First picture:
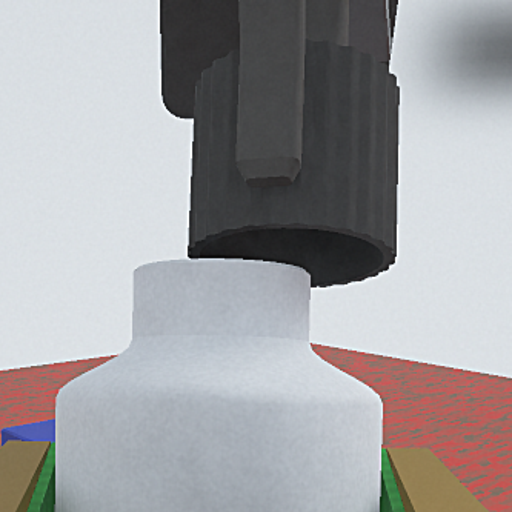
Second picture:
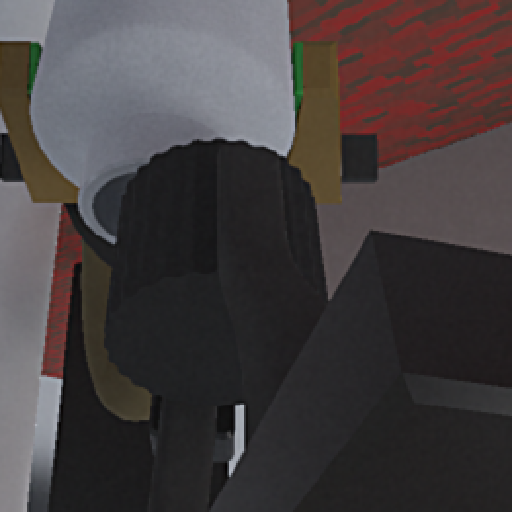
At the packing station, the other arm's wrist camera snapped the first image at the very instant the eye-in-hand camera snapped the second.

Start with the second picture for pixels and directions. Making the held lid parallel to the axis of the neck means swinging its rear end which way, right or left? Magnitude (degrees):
0°
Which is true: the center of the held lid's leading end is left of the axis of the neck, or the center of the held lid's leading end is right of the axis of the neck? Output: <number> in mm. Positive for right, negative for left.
+10.1
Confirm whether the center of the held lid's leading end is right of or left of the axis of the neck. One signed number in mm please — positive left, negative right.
-10.1
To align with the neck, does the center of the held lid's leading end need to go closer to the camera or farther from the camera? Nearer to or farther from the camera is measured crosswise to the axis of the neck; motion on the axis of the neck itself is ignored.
Farther
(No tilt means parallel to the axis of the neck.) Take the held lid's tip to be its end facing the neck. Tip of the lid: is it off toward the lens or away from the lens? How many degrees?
Away from the lens, 9°
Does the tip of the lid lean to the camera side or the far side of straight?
It leans to the far side, by 9°.
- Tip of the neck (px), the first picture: [222, 272]
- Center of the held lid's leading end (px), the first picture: [290, 259]
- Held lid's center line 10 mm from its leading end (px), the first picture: [292, 196]
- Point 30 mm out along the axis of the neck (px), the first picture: [225, 65]
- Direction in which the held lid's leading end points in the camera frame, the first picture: [-0.04, 0.99, -0.10]
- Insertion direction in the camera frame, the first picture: [-0.02, 1.00, 0.06]
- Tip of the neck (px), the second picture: [156, 212]
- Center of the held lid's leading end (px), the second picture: [218, 214]
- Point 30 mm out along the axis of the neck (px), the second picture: [142, 379]
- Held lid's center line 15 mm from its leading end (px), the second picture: [218, 285]
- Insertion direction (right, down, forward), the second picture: [0.02, -0.82, 0.57]
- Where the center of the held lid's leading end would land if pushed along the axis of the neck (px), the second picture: [218, 202]
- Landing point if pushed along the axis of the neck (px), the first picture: [290, 276]
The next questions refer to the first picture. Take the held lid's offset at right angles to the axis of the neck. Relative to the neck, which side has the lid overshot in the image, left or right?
Right
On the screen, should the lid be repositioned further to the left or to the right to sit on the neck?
It should be repositioned further to the left.
